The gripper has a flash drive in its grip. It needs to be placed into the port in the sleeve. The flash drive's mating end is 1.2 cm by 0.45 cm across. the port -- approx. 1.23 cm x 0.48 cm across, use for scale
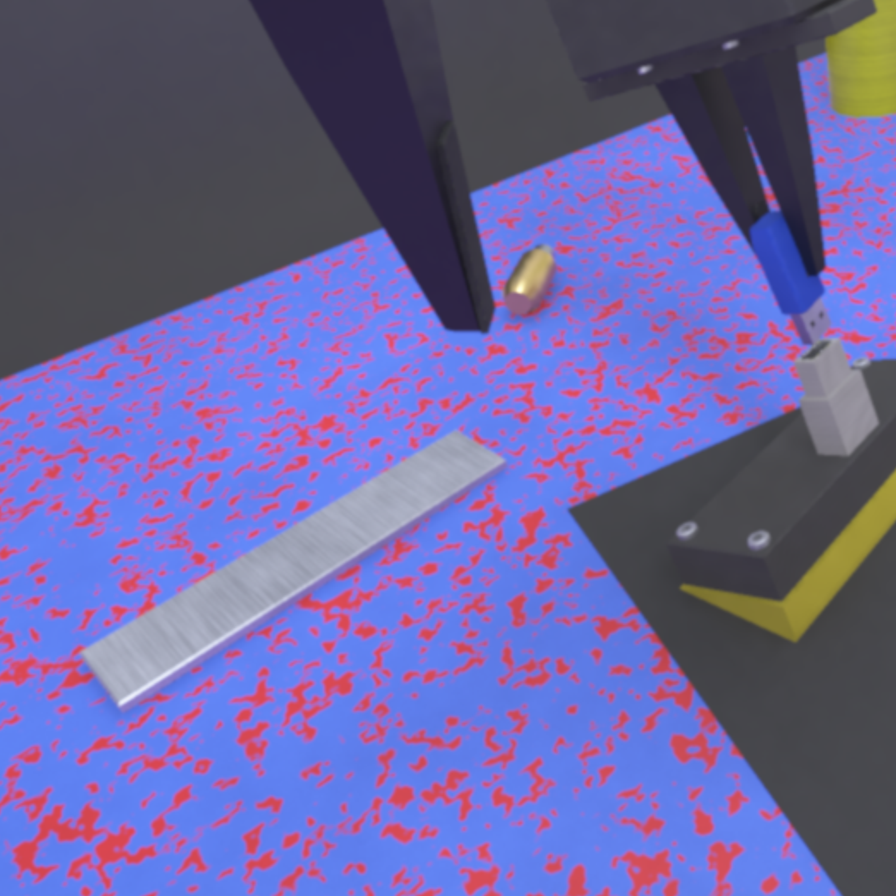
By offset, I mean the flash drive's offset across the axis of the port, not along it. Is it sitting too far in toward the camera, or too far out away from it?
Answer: Too far in toward the camera
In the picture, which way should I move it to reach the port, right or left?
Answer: left
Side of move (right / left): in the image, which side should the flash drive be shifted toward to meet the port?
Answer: Left
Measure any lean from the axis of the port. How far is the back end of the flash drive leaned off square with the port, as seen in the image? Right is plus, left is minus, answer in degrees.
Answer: -3.3°
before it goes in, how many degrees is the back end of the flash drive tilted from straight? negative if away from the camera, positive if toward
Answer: +4.6°
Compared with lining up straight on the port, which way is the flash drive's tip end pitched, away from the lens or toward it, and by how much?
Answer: Away from the lens, 4.6°
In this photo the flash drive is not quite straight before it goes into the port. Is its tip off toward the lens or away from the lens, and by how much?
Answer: Away from the lens, 4.6°
